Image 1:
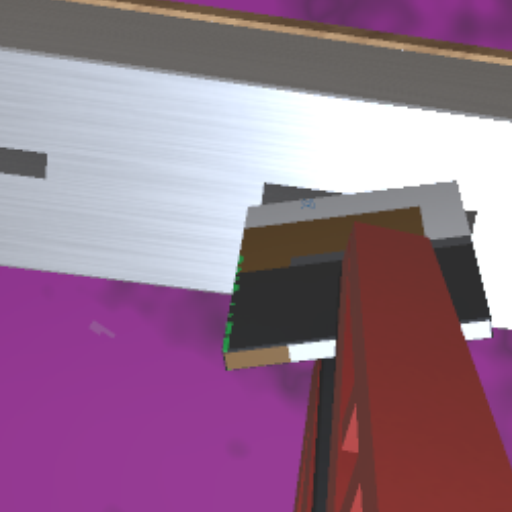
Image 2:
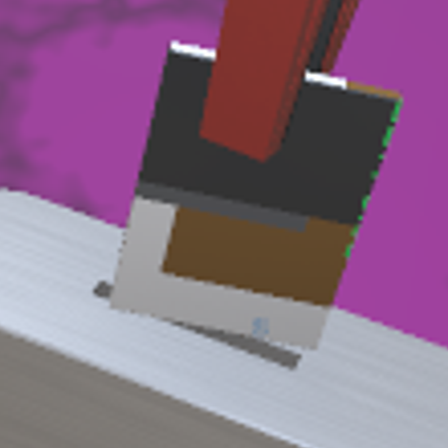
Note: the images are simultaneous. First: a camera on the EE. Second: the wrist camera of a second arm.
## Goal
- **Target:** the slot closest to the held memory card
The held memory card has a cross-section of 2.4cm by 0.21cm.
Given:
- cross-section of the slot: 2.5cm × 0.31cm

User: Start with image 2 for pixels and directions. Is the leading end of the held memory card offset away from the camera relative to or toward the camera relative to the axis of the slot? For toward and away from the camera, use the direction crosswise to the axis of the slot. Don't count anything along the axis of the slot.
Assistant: toward

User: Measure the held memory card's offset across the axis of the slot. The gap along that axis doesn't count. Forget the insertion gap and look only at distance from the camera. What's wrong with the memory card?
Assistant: Too close to the camera.

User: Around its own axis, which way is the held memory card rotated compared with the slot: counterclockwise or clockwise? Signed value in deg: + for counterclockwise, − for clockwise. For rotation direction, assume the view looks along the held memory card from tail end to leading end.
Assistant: +16.3

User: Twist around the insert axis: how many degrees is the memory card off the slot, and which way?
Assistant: 16.3°, counterclockwise

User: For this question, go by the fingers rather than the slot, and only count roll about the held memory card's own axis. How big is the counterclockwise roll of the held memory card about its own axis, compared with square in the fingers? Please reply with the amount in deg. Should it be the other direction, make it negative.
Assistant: +21.2
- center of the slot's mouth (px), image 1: x=369, y=209
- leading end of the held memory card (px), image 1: x=353, y=201
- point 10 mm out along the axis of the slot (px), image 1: x=372, y=243
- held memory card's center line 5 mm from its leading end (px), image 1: x=354, y=219
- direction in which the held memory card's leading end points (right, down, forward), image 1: [-0.02, -0.40, 0.92]
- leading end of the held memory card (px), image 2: x=212, y=324
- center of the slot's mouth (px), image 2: x=195, y=324
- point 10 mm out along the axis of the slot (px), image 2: x=214, y=254
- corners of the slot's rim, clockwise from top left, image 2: x=100, y=279, x=301, y=355, x=294, y=370, x=91, y=293
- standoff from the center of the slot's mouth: 1.9 mm
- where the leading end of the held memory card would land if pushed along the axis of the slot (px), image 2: x=209, y=337
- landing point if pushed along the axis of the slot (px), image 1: x=353, y=195

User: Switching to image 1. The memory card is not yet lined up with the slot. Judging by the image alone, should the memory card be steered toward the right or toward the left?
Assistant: Toward the right
